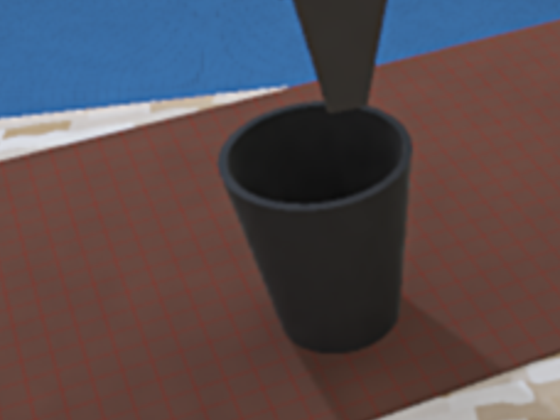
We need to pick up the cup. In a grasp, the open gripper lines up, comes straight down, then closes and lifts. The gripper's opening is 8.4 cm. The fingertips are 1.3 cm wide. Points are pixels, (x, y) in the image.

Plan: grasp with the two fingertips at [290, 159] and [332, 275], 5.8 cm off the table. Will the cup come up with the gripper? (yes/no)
yes
